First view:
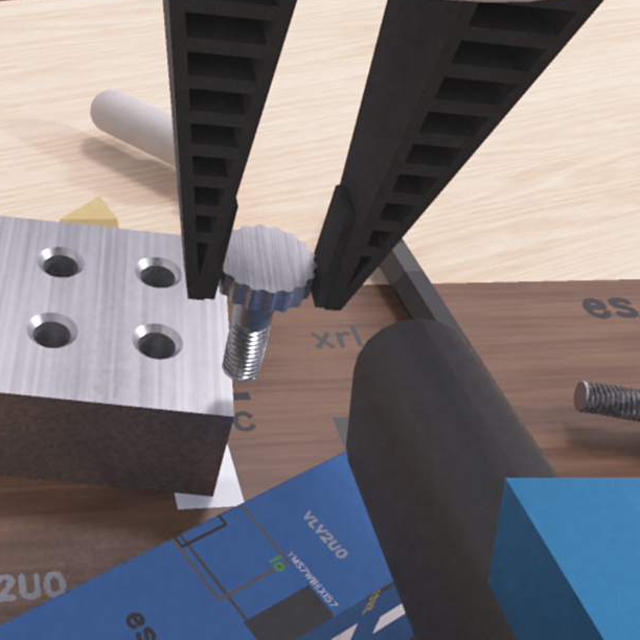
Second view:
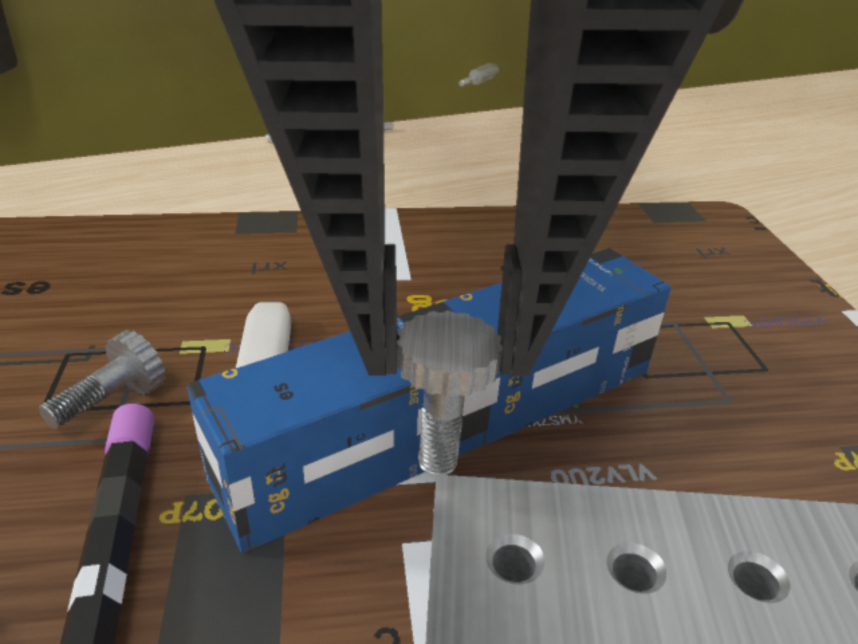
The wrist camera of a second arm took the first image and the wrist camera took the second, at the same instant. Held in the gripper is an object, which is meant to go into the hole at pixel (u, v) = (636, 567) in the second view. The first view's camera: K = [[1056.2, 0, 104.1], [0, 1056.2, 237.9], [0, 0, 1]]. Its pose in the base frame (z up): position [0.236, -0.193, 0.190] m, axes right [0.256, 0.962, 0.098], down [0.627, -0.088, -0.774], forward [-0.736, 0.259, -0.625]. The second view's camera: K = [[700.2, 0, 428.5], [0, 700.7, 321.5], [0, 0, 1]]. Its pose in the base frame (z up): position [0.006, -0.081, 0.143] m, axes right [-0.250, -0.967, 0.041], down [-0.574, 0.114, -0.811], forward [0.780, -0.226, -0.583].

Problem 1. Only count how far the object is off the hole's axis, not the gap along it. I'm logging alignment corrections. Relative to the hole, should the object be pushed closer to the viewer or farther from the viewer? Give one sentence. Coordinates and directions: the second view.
It should be pushed closer to the viewer.

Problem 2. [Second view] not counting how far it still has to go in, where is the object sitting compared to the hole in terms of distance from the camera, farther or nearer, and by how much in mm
farther, 6 mm
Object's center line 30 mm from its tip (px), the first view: [265, 260]
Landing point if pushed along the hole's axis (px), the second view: [435, 492]
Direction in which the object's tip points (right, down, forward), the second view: [-0.07, 0.83, 0.56]
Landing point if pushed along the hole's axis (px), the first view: [232, 398]

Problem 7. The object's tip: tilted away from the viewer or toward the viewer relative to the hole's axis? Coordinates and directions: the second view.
Toward
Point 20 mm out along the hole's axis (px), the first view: [58, 261]
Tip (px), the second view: [437, 462]
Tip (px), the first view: [240, 368]
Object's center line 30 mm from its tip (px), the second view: [449, 343]
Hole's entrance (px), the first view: [52, 330]

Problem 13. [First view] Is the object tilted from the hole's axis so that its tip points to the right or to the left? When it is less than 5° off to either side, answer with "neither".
neither

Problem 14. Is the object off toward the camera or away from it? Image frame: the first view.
toward

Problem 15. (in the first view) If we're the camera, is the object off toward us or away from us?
toward us
